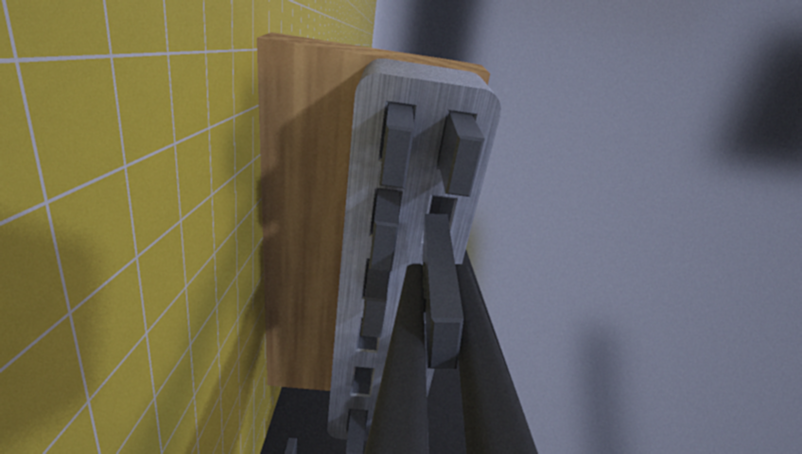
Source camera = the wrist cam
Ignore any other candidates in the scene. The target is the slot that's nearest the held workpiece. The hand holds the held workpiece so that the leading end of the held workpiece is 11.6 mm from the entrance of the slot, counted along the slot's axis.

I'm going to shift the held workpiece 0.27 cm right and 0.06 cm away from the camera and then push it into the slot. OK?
Not yet. Tilt the held workpiece's tail end 2 degrees towards the camera, pivoting on its tip. Twist it 7 degrees clockwise, as seen from its tail end. Then make that move, and slide it straight in.
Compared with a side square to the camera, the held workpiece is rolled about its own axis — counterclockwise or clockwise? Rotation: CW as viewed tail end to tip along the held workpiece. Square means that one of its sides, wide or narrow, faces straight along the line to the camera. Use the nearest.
Clockwise
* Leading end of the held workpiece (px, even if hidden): (434, 235)
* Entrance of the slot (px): (439, 221)
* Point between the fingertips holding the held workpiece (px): (436, 269)
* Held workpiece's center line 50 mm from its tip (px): (443, 330)
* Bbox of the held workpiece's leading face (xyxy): [424, 214, 444, 254]
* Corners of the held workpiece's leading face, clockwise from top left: (426, 214), (444, 214), (441, 254), (424, 254)
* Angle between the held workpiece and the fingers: 9 degrees
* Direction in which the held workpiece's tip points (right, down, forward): [0.00, -0.54, 0.84]
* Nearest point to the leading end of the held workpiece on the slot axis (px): (441, 235)
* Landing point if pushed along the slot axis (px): (432, 220)
